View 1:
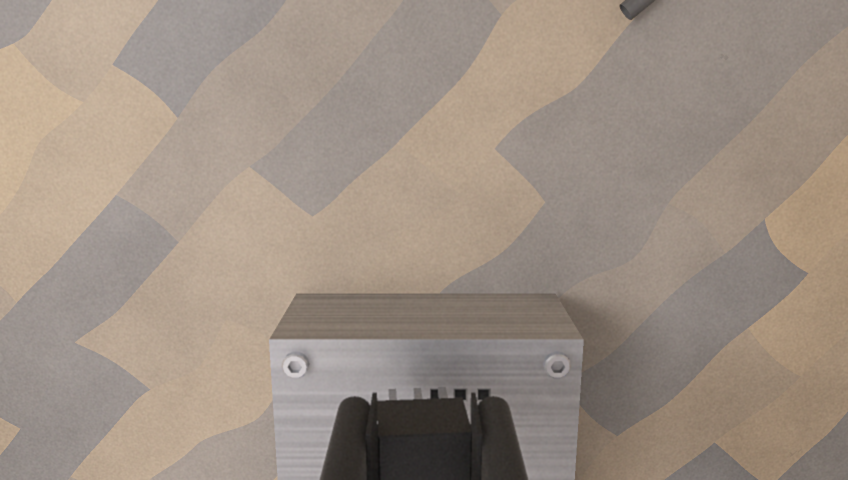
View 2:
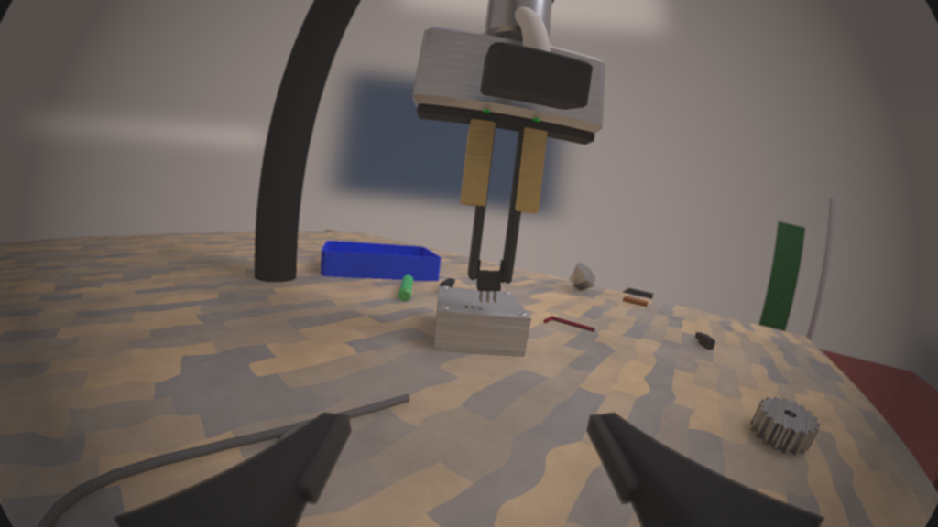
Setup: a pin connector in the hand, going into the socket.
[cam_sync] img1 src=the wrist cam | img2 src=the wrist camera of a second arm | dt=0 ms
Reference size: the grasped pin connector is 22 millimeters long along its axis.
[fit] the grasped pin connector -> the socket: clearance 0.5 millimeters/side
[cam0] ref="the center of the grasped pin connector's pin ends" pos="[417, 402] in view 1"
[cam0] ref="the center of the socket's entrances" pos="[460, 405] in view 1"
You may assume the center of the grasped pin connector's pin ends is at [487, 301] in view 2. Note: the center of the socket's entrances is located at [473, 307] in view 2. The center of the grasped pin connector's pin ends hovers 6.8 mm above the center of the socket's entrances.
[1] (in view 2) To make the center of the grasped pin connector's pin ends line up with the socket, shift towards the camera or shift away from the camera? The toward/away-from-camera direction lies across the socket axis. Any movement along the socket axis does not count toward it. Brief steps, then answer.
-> View 2: tip at [487, 301], socket at [473, 307]
View 1: tip at [417, 402], socket at [460, 405]
Let g be the gap along the axis, d the offset away from view 2's camera, and s the offset to the right in view 2
s ≈ 9.8 mm
In view 2 it looks 5.6 mm out along the axis: 0.96 g + 0.28 d - 0.01 s = 5.6
In view 1 it looks -1.5 mm out along the axis: 0.48 g + 0.85 d - 0.22 s = -1.5
Solving: g = 6.8 mm, d = -3.1 mm
Answer: away
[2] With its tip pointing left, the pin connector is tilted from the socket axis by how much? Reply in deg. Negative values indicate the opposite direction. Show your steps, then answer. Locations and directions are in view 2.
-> Tip at [487, 301]
20 mm back along its center line: [489, 274]
If it were straight, that would be at [491, 274]
The difference has a component of 2.1 px left
At about 1.41 px/mm, that's 2.1 / 1.41 = 1.5 mm
Its rear end leans asin(1.5 / 20) = 4° that way, so its tip points right
Answer: -4
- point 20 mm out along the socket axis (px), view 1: [465, 458]
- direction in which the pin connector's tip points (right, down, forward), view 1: [-0.08, -0.24, 0.97]
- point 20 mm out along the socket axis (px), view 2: [476, 281]
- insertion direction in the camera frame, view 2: [-0.12, 0.98, 0.16]
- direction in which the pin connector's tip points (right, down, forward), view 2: [-0.04, 0.99, 0.17]
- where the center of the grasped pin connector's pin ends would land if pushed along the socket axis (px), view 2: [486, 310]
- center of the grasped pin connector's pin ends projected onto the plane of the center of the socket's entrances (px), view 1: [417, 387]
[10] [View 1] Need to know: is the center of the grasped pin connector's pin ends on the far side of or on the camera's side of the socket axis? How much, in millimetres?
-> camera's side, 4.8 mm
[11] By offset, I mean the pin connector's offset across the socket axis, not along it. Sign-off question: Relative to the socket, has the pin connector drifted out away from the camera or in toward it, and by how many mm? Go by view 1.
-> In toward the camera, 4.8 mm
